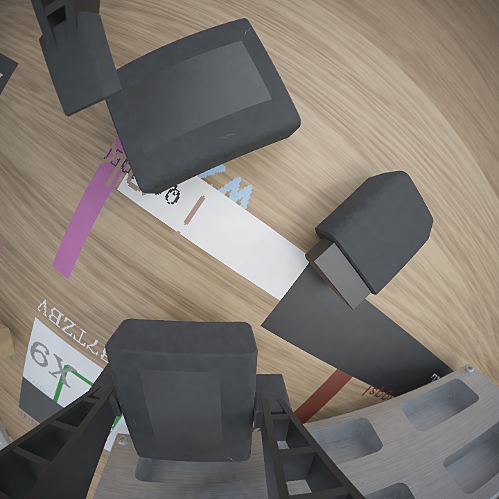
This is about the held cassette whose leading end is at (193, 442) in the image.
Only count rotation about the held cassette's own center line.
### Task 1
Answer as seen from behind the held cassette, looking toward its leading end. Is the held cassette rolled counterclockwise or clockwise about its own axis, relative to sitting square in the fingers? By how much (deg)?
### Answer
Counterclockwise, 3.4°
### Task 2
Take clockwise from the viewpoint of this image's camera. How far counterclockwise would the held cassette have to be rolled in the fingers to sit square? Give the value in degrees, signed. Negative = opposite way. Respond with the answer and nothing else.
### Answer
-3.4
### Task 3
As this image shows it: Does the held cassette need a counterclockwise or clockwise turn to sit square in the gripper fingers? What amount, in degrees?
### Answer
Clockwise, 3.4°
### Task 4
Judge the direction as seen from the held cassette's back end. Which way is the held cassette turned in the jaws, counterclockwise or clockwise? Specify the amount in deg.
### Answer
Counterclockwise, 3.4°
